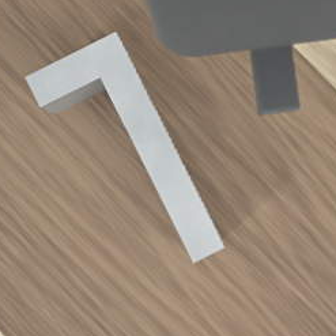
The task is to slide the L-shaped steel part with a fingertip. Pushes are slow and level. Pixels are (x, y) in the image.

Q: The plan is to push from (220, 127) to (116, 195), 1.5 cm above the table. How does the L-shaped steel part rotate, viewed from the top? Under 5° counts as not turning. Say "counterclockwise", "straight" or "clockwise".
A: clockwise
